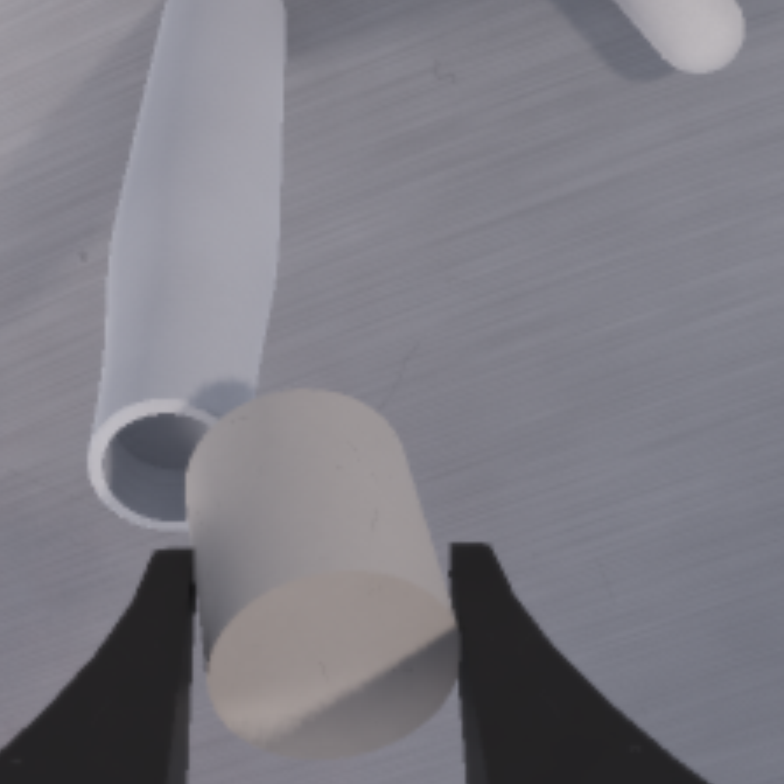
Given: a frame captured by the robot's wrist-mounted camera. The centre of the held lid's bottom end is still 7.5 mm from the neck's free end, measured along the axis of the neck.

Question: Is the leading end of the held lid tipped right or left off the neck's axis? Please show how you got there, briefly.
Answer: Leading end at (296, 481)
20 mm back along its center line: (326, 624)
If it were straight, that would be at (295, 627)
The difference has a component of 29.9 px right
At about 12.12 px/mm, that's 29.9 / 12.12 = 2.5 mm
Its rear end leans asin(2.5 / 20) = 7° that way, so its leading end points left
Final answer: left

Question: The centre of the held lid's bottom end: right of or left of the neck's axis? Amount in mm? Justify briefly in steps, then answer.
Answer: Leading end at (296, 481), neck at (169, 468)
Gap along the axis ≈ 7.5 mm
Pushed straight on, it lands at (296, 434)
Its miss has a component of 125.1 px right
Scale that way ≈ 10.31 px/mm
Offset = 125.1 / 10.31 = 12.1 mm
Final answer: right, 12.1 mm

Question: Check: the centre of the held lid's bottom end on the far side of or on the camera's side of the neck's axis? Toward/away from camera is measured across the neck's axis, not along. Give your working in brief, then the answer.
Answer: Leading end at (296, 481), neck at (169, 468)
Gap along the axis ≈ 7.5 mm
Pushed straight on, it lands at (296, 434)
Its miss has a component of 41.8 px towards the camera
Scale that way ≈ 8.34 px/mm
Offset = 41.8 / 8.34 = 5.0 mm
Final answer: camera's side
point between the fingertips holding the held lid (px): (322, 560)
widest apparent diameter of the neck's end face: 164 px
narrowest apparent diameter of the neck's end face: 131 px
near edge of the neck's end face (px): (171, 400)
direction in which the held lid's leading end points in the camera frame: [-0.15, -0.65, 0.75]
